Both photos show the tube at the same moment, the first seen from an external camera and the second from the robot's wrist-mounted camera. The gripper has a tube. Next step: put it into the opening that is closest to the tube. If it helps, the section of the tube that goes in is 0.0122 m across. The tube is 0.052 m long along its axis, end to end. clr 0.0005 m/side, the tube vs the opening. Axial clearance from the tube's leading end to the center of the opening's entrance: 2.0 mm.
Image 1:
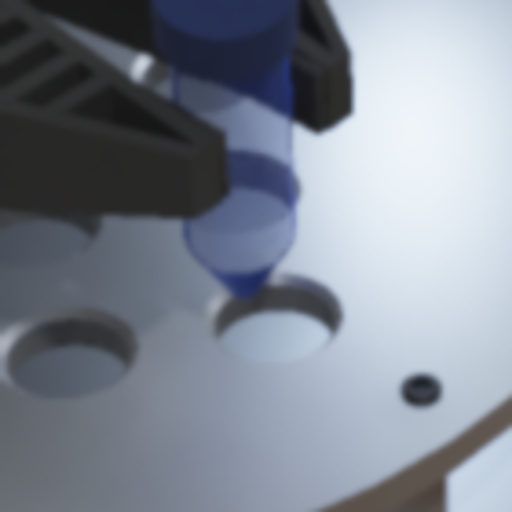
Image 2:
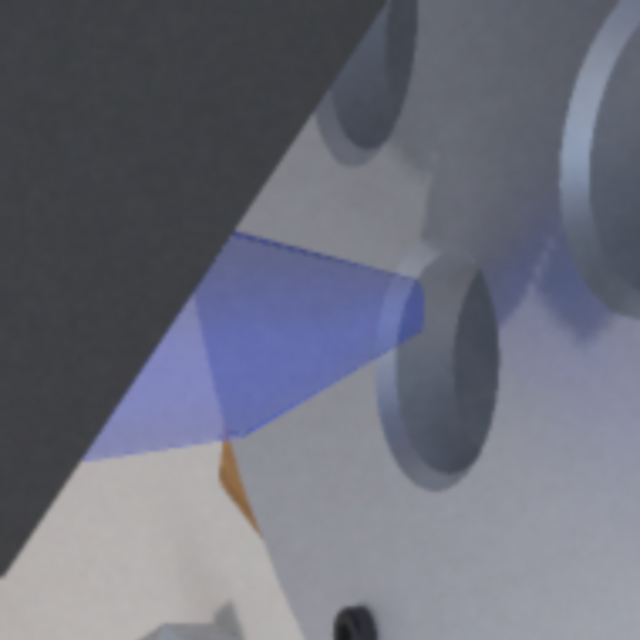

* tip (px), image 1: x=244, y=288
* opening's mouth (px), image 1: x=273, y=317
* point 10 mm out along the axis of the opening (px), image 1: x=270, y=249
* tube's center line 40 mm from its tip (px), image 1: x=228, y=61
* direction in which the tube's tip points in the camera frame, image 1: [-0.16, 0.64, 0.75]
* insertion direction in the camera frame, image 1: [-0.12, 0.78, 0.61]
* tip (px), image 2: x=417, y=306
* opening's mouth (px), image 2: x=432, y=367
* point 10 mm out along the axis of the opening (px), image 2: x=279, y=385
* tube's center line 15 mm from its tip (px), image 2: x=167, y=345
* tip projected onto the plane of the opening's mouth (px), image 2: x=448, y=302
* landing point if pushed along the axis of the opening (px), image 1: x=244, y=302
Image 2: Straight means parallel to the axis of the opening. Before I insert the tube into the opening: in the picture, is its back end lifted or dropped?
Dropped
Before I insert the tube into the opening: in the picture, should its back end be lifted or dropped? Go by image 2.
Lifted
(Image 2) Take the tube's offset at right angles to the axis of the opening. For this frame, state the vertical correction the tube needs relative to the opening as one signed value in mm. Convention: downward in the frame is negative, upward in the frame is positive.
-4 mm
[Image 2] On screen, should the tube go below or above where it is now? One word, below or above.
below
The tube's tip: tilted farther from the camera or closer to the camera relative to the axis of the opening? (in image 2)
closer
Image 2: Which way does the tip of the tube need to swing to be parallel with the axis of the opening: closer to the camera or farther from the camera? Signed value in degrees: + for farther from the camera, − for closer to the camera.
12
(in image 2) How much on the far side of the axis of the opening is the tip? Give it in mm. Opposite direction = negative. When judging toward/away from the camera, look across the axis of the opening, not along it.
-2
